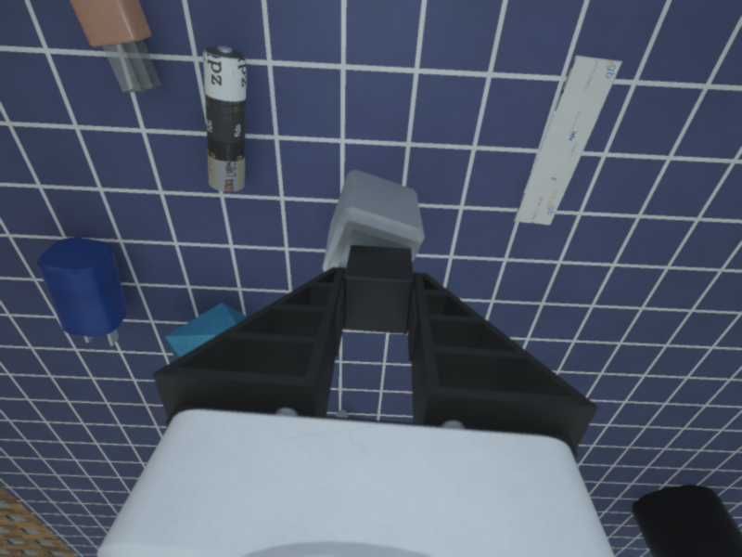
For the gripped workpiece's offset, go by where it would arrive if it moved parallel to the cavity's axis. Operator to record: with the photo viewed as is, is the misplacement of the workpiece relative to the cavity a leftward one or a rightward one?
Rightward
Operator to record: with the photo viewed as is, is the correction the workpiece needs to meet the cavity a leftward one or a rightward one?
Leftward
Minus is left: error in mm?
2.8 mm
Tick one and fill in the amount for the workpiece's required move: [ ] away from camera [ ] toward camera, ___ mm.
Toward camera, 2.2 mm
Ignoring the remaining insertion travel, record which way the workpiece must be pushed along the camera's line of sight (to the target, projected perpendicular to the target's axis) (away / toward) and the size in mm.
Toward, 2.2 mm
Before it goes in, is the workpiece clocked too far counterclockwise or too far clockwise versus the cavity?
counterclockwise
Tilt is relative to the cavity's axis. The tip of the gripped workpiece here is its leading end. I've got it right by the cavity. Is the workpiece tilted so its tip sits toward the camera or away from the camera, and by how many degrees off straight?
Tip away from the camera, 6°
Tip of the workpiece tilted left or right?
Right
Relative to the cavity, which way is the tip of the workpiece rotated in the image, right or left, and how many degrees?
Right, 2 degrees
